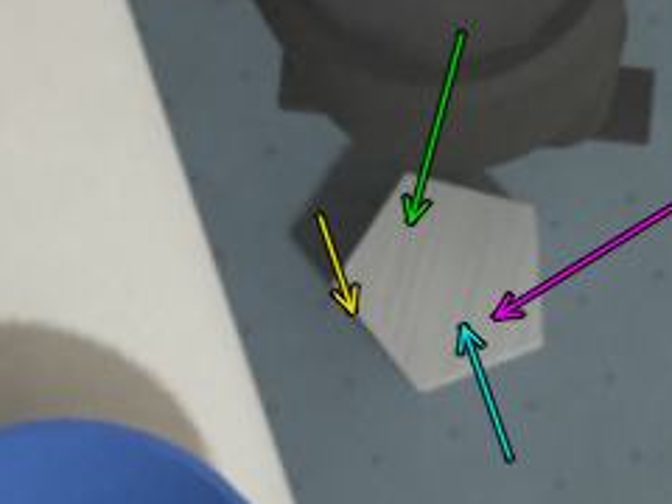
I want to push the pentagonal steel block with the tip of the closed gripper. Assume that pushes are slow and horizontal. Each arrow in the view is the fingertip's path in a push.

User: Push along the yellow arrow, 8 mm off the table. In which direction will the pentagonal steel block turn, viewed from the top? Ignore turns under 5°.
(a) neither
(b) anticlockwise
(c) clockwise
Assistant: b
